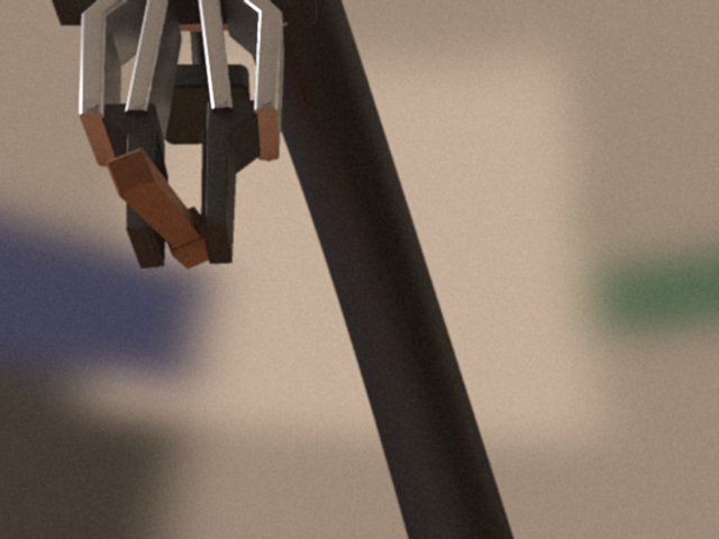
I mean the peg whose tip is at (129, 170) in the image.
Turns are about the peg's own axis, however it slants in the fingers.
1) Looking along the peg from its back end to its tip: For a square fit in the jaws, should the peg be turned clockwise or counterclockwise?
counterclockwise
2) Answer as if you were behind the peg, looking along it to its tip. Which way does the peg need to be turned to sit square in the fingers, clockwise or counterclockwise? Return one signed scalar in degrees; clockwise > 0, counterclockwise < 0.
-19.8
